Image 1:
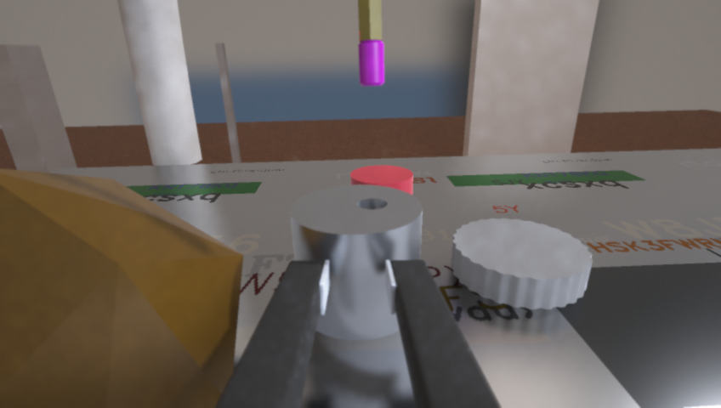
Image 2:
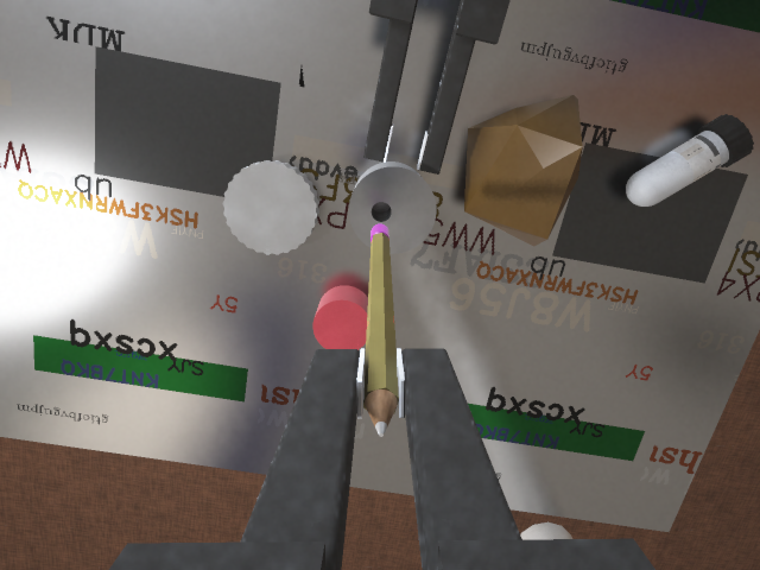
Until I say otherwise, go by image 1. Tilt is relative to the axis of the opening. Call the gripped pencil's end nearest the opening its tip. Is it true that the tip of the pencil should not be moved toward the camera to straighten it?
Yes

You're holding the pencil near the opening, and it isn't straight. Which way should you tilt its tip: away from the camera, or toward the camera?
away

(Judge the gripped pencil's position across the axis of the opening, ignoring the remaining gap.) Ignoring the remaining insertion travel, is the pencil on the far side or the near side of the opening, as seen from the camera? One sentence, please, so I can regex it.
It is on the far side.

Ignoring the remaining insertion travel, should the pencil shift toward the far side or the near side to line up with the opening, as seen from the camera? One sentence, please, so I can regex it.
It should shift toward the near side.
